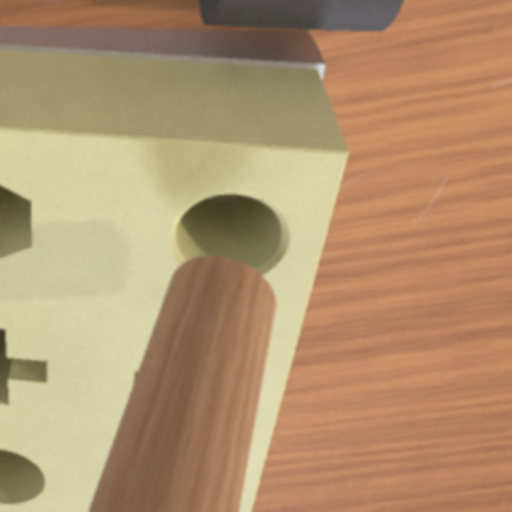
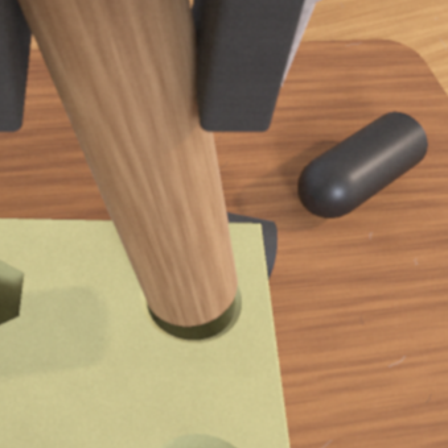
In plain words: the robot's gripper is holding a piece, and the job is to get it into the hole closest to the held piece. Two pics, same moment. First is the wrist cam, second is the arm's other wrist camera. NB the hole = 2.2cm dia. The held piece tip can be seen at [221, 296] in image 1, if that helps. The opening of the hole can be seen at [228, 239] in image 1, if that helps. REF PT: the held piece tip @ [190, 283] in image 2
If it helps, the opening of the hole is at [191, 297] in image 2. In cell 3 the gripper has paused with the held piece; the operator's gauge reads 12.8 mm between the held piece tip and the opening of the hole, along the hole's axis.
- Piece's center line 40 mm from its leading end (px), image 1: [173, 476]
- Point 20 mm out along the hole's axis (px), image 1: [236, 310]
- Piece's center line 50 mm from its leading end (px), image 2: [144, 129]
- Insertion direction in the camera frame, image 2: [0.00, 0.56, 0.83]
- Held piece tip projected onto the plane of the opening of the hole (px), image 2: [184, 311]
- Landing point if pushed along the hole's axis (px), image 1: [217, 253]
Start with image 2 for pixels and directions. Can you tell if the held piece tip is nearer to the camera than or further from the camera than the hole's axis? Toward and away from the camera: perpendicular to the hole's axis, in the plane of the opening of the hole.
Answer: Nearer
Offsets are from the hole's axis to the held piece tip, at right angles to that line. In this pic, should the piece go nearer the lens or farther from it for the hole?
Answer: Farther
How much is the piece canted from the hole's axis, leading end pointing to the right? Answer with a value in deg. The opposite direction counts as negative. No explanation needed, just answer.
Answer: +13.5
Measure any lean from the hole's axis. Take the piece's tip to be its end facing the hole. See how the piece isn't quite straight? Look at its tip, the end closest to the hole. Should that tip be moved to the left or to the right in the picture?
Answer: Left
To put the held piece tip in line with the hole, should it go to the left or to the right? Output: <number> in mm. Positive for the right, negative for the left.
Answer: +1
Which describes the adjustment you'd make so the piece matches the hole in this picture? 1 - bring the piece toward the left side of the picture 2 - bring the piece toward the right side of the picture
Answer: 2
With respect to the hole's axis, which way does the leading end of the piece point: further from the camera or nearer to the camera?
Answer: Further
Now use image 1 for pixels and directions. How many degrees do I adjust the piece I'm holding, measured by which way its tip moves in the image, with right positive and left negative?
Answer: -14.2°
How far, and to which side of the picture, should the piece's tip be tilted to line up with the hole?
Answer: 14.2° to the left
